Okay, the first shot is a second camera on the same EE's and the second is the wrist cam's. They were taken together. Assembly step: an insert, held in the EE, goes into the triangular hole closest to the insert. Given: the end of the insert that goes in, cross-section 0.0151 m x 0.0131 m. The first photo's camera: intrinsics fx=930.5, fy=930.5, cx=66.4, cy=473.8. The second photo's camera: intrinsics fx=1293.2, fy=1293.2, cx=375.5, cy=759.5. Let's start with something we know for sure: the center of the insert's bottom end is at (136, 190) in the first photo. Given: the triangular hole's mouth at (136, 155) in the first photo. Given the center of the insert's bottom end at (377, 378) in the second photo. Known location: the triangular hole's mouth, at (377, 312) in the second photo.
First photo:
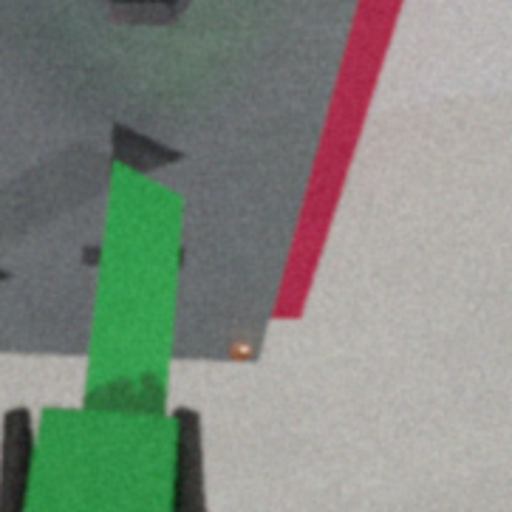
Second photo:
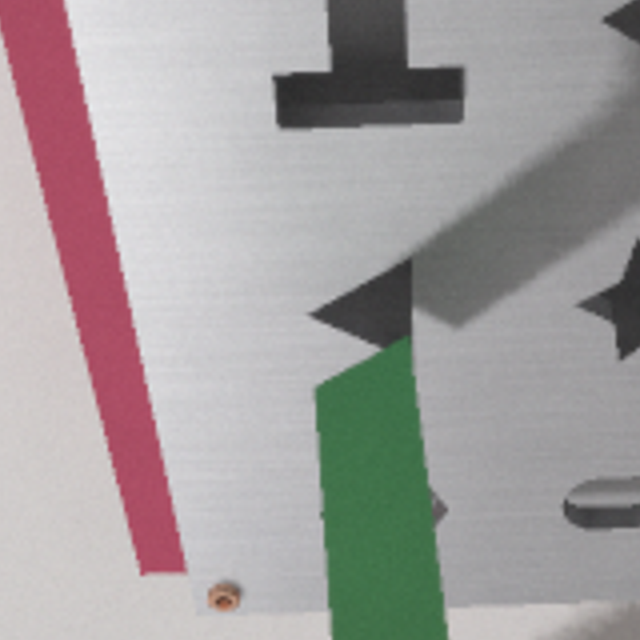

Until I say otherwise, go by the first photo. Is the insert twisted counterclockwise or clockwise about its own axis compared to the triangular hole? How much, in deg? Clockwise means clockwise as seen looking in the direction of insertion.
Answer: 0°
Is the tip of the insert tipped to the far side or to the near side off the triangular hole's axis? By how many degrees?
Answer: Far side, 3°
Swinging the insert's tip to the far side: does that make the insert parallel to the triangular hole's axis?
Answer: No
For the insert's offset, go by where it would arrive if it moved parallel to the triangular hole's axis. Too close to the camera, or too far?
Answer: Too close.
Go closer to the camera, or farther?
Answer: Farther.
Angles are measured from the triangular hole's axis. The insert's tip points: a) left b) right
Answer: b
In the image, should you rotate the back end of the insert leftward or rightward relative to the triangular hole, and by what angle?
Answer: Rightward, 3°
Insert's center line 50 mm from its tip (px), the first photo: (111, 414)
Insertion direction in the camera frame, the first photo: [0.07, -0.89, 0.44]
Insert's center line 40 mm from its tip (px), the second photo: (402, 607)
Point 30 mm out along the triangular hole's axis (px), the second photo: (382, 459)
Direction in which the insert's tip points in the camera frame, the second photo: [-0.07, -0.84, 0.53]
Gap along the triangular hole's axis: 0.011 m
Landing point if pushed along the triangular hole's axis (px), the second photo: (375, 327)
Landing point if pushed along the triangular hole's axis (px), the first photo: (138, 146)
